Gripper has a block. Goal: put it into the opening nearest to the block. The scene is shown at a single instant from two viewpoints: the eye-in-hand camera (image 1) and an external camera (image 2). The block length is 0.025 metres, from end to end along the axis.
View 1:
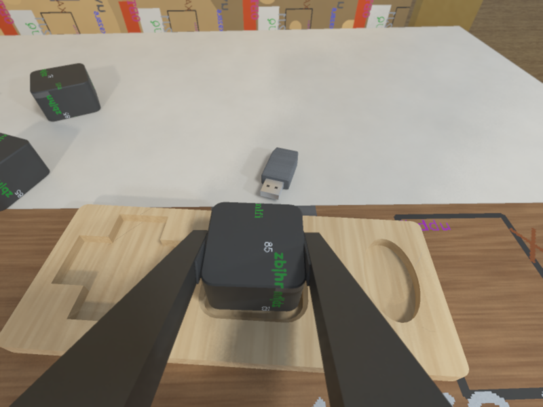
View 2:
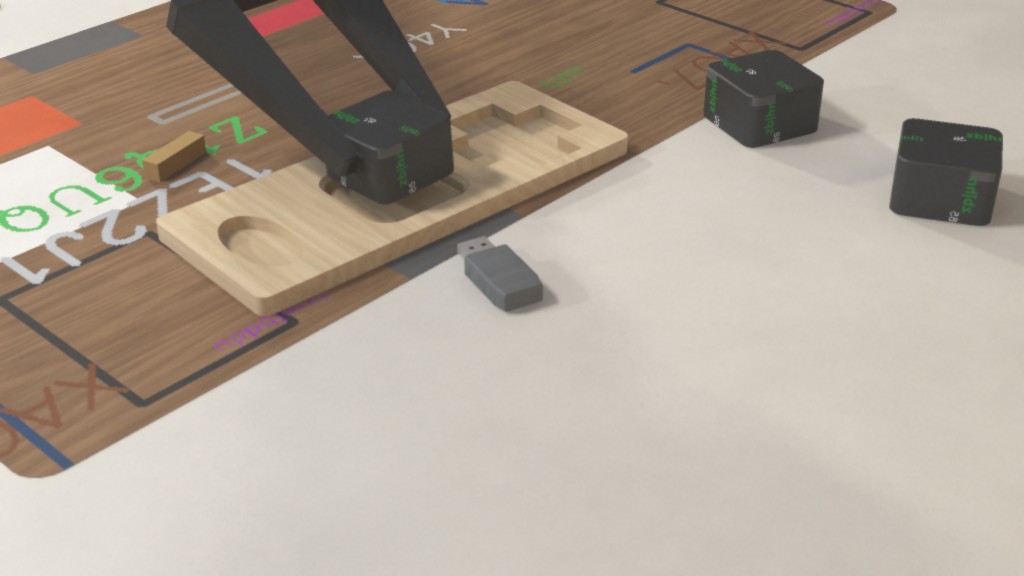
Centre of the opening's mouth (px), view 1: (256, 268)
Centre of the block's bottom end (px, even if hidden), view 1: (255, 268)
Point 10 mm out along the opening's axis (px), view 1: (255, 258)
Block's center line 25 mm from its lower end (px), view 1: (255, 240)
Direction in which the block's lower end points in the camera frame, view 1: [-0.04, 0.64, 0.77]
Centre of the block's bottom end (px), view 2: (390, 173)
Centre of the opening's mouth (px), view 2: (394, 184)
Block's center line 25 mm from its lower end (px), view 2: (385, 118)
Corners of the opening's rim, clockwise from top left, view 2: (315, 182), (403, 147), (473, 186), (384, 225)
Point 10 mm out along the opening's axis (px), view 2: (393, 162)
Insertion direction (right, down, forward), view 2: [0.00, 0.83, 0.55]
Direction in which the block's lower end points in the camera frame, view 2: [0.04, 0.83, 0.55]
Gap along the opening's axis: 4 mm
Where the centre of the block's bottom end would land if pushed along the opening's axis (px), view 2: (391, 182)
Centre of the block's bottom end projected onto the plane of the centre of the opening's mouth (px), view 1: (255, 272)
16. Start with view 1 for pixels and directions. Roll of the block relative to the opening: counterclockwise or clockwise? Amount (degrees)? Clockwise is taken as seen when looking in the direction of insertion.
Counterclockwise, 2°
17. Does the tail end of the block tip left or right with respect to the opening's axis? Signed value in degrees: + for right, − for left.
1
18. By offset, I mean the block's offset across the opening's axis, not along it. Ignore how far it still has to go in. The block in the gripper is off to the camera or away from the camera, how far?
To the camera, 2 mm.
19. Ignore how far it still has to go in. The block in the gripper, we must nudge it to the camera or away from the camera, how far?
Away from the camera, 2 mm.
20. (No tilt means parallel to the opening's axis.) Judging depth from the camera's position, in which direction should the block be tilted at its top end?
Away from the camera's position
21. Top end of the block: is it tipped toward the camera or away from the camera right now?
toward
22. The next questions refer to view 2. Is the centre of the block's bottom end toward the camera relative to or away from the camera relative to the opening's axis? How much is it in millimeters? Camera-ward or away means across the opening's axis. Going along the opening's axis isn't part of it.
Away, 2 mm
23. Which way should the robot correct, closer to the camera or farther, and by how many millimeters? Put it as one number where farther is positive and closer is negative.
-2 mm
